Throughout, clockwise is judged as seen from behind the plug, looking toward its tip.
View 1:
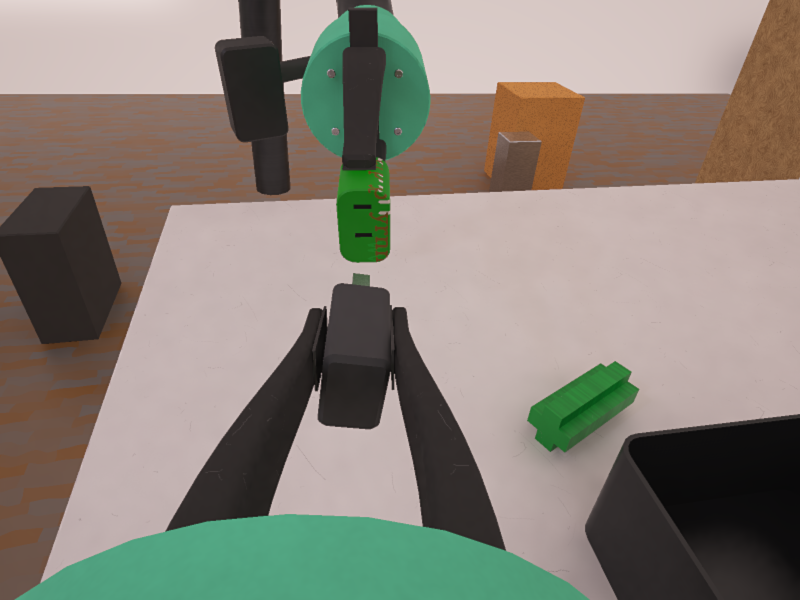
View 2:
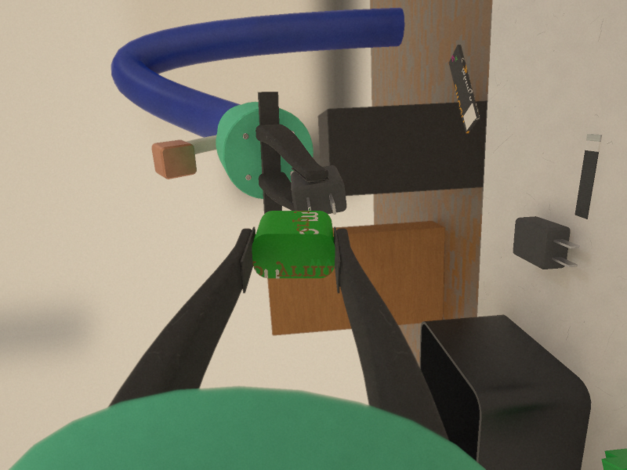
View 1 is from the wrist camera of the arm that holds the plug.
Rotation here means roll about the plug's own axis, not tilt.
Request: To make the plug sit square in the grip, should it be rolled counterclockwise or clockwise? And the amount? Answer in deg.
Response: Counterclockwise, 8.8°
